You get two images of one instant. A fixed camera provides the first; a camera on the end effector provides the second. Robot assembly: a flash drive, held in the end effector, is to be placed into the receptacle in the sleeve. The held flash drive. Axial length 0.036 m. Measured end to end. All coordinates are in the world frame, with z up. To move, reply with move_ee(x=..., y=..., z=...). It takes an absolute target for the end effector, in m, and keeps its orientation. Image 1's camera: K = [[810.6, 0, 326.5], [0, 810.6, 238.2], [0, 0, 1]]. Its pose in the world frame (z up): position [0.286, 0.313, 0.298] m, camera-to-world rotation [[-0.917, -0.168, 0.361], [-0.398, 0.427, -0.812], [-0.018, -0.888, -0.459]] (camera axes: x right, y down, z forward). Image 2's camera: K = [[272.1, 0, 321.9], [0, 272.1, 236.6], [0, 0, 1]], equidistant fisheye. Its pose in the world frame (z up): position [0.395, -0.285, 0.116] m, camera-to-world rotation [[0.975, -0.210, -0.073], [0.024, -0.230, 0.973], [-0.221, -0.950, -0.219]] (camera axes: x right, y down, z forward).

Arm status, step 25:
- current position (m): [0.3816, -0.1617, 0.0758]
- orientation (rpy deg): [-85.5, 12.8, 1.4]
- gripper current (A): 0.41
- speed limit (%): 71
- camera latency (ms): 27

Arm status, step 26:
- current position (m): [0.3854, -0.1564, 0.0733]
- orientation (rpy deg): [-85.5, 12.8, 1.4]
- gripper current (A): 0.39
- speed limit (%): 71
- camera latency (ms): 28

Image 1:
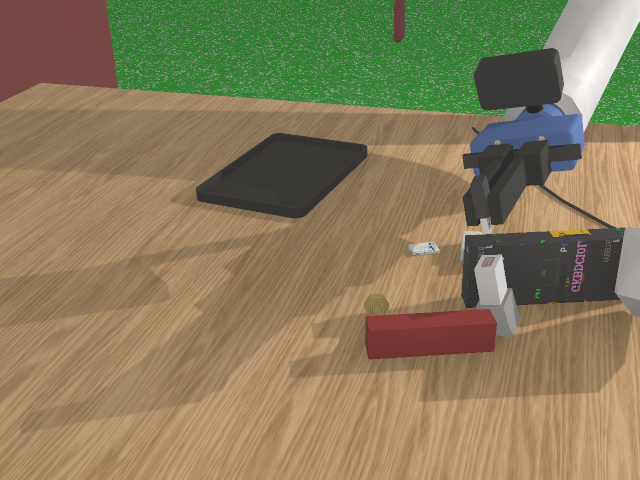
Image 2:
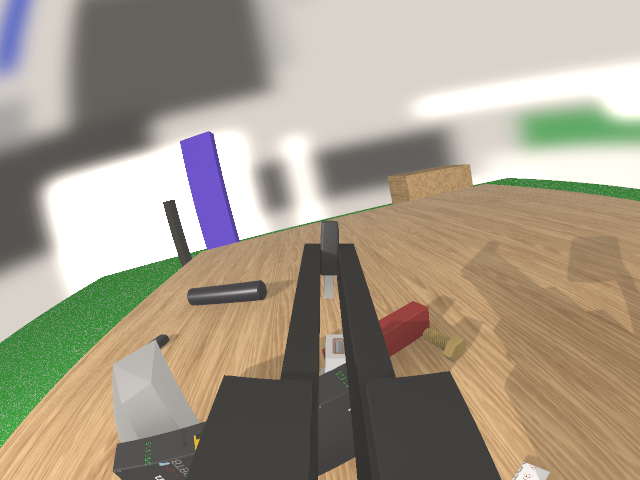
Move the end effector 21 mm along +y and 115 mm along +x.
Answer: move_ee(x=0.5004, y=-0.1354, z=0.0733)
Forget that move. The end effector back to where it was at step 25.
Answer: move_ee(x=0.3816, y=-0.1617, z=0.0758)
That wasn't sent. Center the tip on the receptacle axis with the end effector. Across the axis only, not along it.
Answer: move_ee(x=0.3911, y=-0.1631, z=0.0720)
